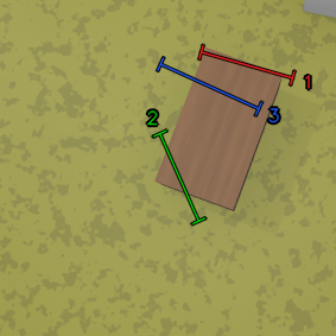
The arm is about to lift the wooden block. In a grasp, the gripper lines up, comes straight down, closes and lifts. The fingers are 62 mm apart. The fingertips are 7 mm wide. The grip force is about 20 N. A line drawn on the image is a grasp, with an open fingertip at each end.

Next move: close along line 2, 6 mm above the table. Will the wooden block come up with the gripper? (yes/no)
no
